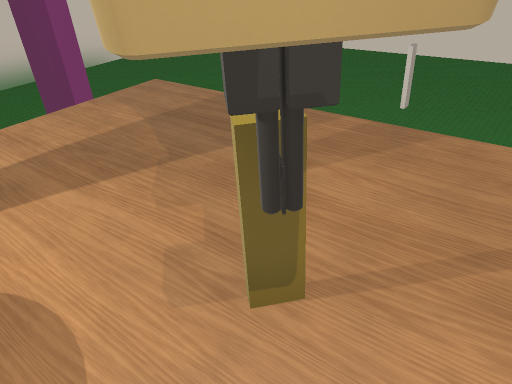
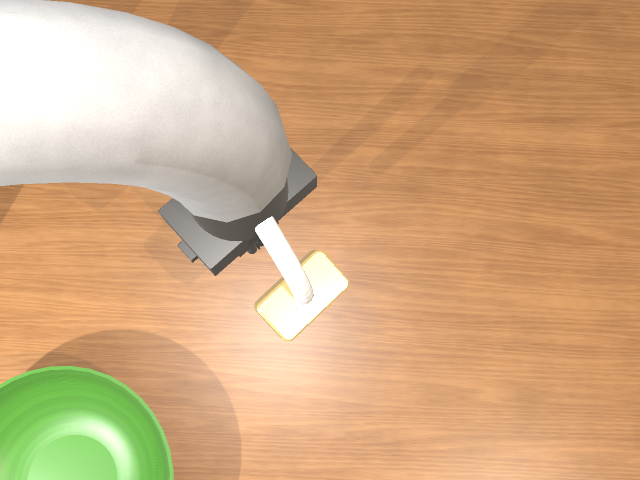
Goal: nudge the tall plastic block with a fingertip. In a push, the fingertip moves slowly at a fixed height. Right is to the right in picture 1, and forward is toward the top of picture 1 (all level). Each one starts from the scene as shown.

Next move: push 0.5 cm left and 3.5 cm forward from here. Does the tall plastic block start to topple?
Yes

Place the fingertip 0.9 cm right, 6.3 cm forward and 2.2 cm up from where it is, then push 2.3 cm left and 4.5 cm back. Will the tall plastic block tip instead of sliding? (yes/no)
yes

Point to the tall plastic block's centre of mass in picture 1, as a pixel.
(272, 218)

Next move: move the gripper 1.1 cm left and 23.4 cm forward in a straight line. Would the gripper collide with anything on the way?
Yes

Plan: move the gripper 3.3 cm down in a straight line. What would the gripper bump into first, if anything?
Nothing
